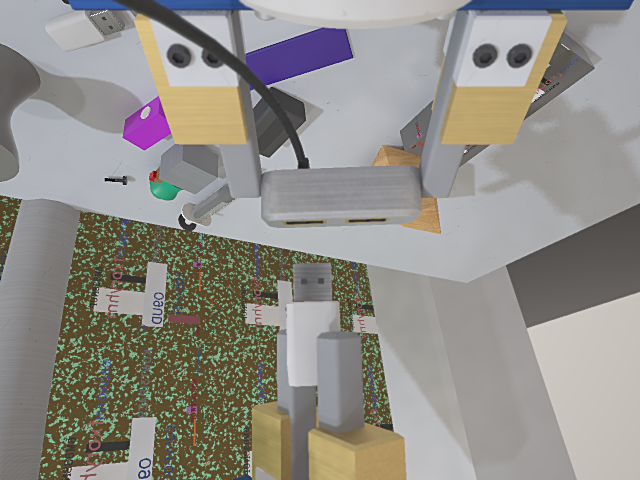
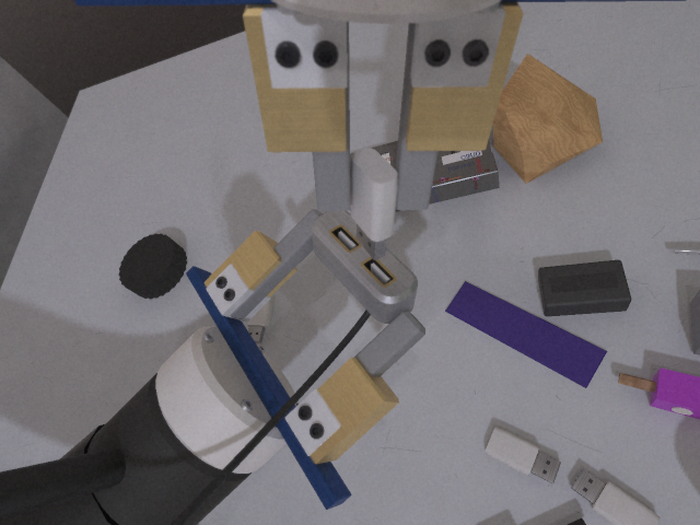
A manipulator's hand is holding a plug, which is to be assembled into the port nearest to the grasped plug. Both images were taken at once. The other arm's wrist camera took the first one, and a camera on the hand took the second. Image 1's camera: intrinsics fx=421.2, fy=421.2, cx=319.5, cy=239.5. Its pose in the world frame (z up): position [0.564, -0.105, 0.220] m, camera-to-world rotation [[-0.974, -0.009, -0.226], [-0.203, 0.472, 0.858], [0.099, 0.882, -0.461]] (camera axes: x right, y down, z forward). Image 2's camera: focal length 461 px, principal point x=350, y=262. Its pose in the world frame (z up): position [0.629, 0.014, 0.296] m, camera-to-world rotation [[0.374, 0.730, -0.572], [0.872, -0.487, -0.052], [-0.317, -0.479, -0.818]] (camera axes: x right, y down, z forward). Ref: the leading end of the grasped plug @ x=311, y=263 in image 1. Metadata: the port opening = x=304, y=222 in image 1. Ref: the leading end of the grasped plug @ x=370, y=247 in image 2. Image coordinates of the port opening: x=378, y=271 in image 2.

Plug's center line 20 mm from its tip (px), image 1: x=313, y=327
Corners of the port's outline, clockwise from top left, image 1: x=285, y=221, x=323, y=220, x=323, y=223, x=287, y=224
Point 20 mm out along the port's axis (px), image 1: x=305, y=282
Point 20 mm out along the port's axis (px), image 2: x=380, y=236
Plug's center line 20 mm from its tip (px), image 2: x=372, y=206
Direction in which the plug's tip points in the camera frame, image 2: [0.01, 0.61, 0.79]
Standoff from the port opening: 14.0 mm
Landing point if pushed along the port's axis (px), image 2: x=369, y=271
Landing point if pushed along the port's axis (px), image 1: x=310, y=220
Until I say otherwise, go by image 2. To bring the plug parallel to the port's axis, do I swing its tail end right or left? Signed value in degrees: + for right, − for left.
0
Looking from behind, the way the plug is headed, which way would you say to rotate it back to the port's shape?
Counterclockwise.
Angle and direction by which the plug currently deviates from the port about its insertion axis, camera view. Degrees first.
6° clockwise
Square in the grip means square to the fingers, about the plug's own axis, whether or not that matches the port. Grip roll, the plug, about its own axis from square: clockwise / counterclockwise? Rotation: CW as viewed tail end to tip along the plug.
Counterclockwise
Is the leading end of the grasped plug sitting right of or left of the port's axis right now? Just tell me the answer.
Left
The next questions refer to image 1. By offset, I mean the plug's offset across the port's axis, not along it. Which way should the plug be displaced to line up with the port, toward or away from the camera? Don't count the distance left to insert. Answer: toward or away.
away
